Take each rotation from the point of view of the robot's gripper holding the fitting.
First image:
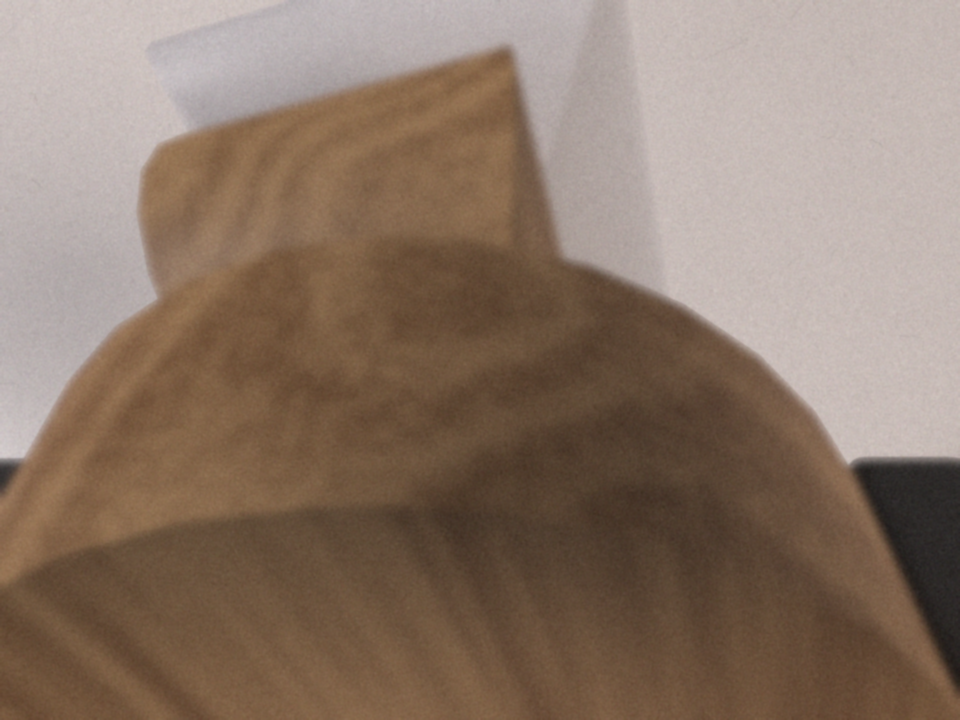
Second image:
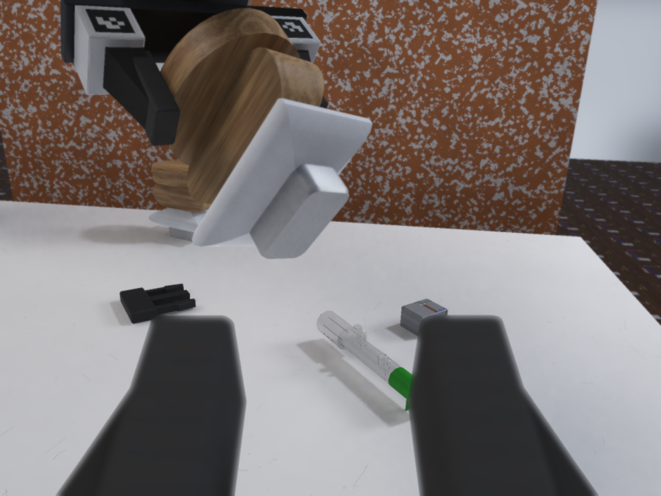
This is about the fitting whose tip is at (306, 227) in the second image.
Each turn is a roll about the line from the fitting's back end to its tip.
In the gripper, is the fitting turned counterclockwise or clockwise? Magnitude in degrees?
counterclockwise, 15°
